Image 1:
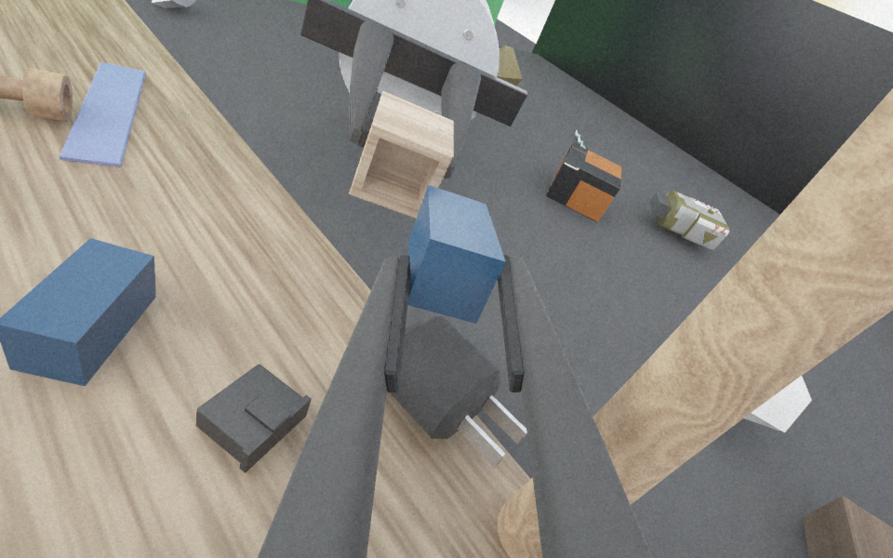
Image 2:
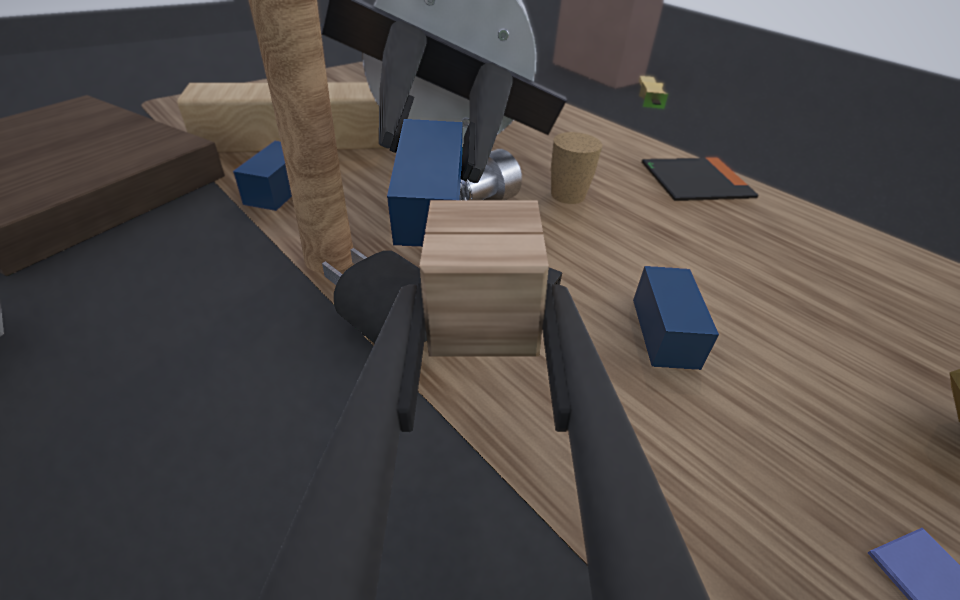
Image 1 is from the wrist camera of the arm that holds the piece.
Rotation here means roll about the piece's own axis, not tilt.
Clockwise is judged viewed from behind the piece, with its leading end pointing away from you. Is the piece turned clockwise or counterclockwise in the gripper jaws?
clockwise

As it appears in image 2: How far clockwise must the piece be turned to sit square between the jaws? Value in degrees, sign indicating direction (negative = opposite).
20

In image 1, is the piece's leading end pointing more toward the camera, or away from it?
away
